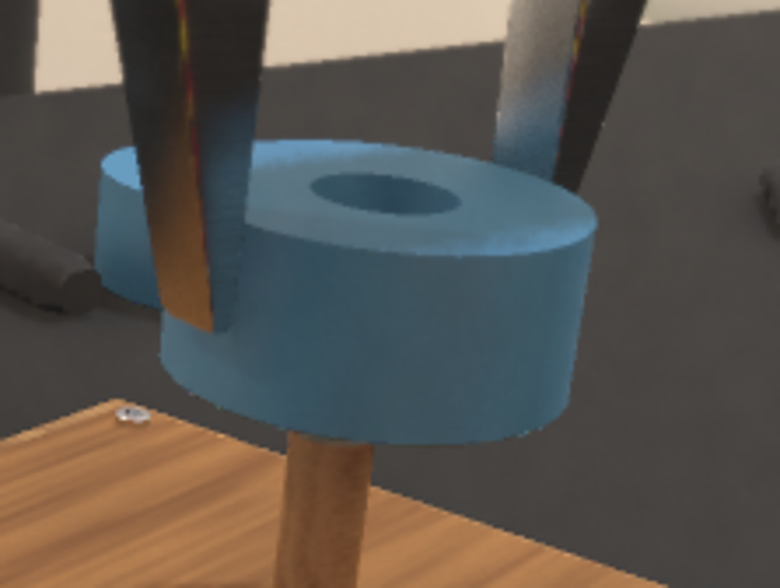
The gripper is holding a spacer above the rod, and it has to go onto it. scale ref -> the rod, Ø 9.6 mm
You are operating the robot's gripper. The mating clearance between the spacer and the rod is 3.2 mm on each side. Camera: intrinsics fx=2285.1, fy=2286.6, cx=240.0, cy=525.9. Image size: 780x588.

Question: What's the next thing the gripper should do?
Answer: Shift the spacer 2.6 mm left. Then push it straight on.
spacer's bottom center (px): x=363, y=372
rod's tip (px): x=333, y=430
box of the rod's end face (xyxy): [290, 415, 375, 446]
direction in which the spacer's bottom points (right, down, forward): [-0.09, 0.92, 0.39]
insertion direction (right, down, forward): [-0.10, 0.92, 0.39]
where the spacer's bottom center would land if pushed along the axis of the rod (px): x=355, y=438
